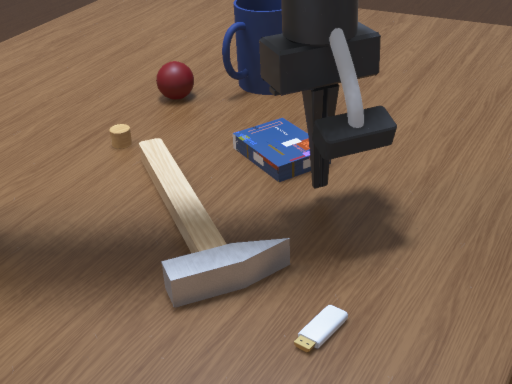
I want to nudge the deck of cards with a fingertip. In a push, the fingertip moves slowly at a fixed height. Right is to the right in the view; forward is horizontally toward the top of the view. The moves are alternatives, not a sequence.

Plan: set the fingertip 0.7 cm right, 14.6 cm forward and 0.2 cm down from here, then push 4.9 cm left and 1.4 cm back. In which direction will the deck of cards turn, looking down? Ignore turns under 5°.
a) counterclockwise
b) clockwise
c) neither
a

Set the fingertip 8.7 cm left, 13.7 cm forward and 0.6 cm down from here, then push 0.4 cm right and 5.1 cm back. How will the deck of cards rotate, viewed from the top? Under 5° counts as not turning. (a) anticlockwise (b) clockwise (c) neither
a

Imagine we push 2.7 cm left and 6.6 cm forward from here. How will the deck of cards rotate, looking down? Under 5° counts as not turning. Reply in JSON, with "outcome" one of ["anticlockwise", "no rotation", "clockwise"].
{"outcome": "no rotation"}
